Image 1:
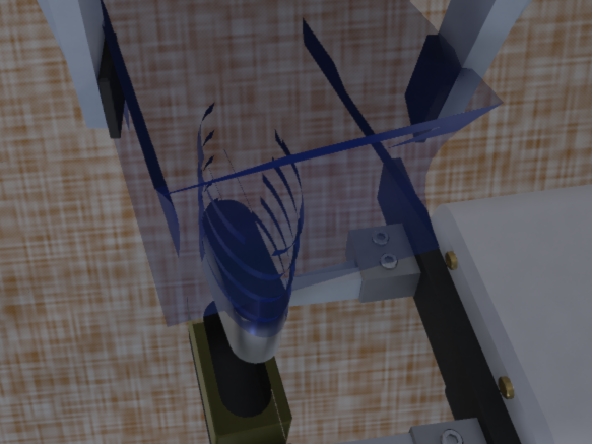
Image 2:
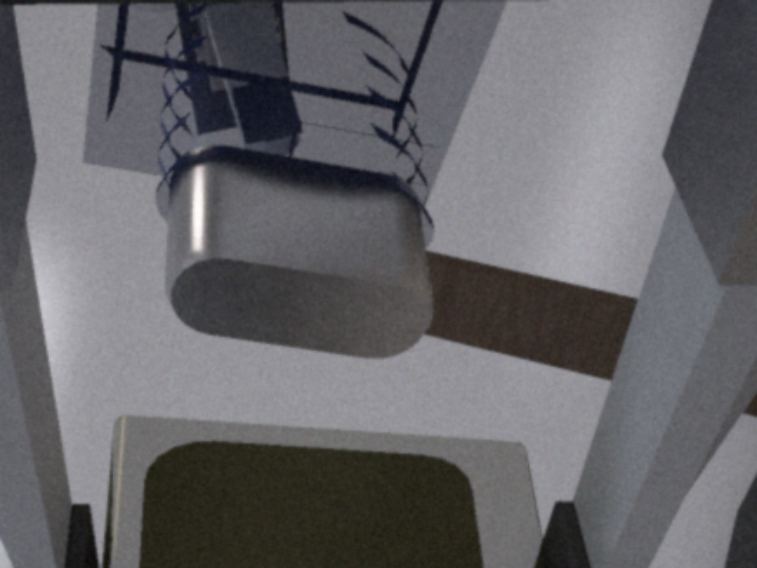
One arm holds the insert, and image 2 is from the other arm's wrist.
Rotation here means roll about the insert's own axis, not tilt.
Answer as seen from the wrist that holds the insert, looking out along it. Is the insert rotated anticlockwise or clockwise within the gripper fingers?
anticlockwise
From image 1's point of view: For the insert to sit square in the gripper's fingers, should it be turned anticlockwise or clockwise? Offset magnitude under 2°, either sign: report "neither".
clockwise
